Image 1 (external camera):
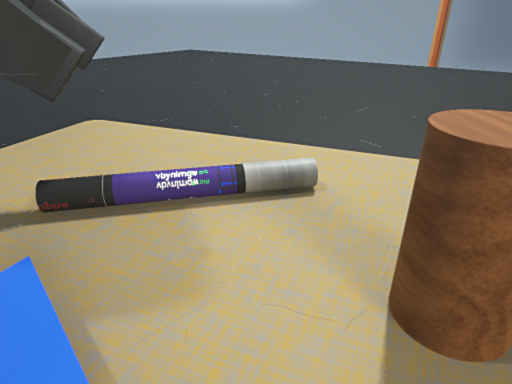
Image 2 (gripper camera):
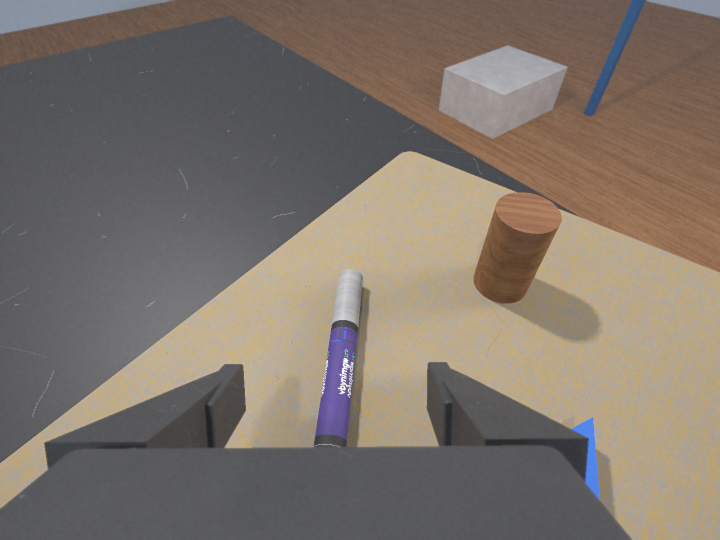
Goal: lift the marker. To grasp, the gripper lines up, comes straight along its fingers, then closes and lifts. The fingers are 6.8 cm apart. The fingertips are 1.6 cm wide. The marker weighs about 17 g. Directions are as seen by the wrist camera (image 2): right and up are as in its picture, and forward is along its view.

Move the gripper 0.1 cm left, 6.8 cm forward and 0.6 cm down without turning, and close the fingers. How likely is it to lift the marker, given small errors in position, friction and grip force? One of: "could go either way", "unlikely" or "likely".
could go either way

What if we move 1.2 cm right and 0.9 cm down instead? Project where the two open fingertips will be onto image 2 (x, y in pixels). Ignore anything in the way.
[277, 412] and [459, 410]

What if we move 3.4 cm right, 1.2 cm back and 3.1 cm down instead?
[334, 487] and [531, 486]

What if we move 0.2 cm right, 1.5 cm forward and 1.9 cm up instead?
[259, 331] and [424, 329]
